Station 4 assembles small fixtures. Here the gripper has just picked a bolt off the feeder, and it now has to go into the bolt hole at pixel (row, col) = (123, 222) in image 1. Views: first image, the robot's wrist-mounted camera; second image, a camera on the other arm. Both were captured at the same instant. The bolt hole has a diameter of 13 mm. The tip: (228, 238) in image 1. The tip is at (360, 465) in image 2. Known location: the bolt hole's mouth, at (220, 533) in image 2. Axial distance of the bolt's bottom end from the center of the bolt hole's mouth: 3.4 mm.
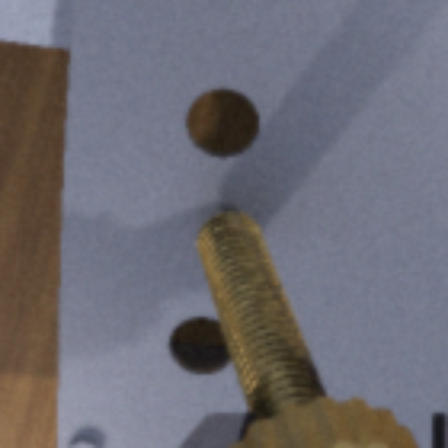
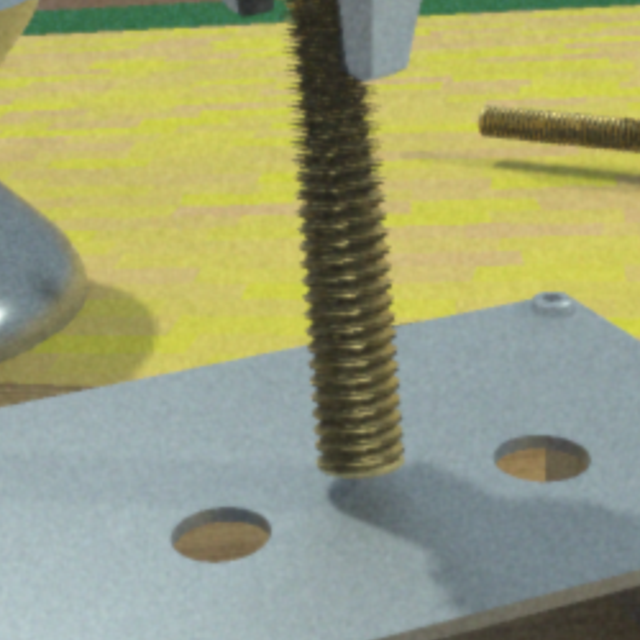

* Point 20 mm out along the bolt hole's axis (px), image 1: (218, 168)
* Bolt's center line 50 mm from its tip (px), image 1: (290, 409)
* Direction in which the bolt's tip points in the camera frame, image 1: [-0.32, -0.46, 0.83]
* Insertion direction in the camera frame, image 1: [-0.13, -0.40, 0.91]
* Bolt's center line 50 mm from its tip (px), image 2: (331, 78)
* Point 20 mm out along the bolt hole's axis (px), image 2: (206, 392)
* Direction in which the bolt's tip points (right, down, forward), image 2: [0.09, 0.97, 0.21]
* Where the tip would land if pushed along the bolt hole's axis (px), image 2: (362, 487)
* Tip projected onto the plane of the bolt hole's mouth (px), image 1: (228, 230)

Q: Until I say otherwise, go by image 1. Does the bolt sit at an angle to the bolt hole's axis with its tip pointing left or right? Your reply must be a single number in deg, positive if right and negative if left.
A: -12

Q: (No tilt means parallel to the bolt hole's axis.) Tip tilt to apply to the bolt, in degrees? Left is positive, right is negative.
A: -12°

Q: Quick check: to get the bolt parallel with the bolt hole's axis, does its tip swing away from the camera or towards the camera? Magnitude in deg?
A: Away, 3°

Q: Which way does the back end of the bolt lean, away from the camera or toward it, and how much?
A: Away from the camera, 3 degrees.

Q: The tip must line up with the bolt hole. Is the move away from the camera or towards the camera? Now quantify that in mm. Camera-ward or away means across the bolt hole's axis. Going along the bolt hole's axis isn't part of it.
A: Towards, 20.6 mm

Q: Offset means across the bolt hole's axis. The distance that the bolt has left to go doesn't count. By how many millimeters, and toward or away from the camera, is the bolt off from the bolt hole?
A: 20.6 mm away from the camera.

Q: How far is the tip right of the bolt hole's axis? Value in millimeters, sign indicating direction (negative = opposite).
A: 2.6

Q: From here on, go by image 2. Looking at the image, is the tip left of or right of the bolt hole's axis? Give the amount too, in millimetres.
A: Right, 18.7 mm

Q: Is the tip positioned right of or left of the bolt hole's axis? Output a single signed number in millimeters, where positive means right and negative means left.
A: 18.7
